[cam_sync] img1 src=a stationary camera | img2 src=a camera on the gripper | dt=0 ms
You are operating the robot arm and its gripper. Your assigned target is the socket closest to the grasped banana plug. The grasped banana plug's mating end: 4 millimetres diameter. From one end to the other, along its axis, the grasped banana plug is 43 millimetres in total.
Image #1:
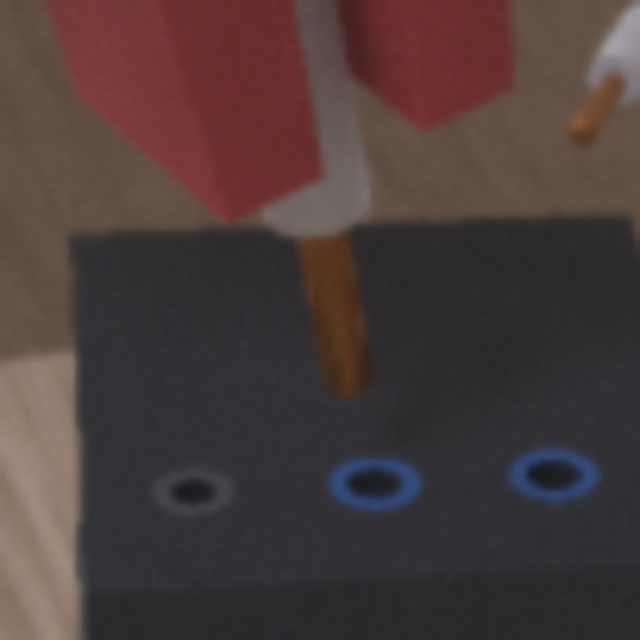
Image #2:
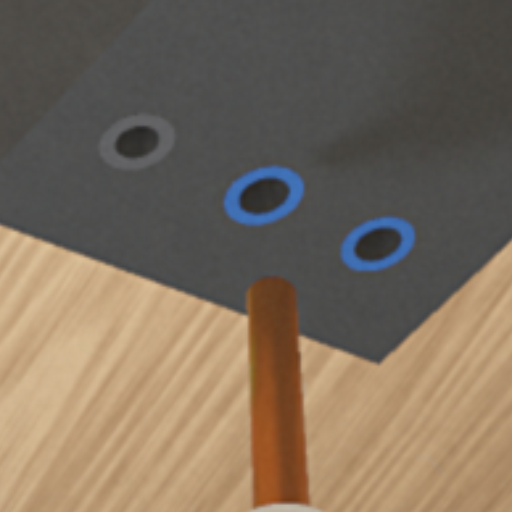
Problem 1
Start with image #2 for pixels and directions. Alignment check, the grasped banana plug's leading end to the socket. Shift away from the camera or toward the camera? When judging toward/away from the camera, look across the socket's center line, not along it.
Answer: away
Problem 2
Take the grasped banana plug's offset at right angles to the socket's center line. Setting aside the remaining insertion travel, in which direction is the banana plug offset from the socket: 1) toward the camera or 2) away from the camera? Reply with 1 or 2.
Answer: 1
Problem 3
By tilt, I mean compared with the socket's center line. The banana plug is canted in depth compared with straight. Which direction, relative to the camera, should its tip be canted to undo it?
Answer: Toward the camera
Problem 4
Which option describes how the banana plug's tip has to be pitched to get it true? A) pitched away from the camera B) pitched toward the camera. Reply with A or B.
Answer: B
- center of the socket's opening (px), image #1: [375, 483]
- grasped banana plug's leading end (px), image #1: [350, 387]
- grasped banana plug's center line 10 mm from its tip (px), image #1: [331, 287]
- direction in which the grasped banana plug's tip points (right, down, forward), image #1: [0.07, 0.80, 0.60]
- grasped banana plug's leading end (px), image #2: [271, 287]
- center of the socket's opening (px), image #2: [264, 195]
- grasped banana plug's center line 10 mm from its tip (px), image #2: [277, 417]
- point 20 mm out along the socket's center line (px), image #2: [321, 436]
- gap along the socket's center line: 9 mm
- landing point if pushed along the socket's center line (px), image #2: [248, 186]
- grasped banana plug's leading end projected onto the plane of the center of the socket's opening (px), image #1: [349, 483]
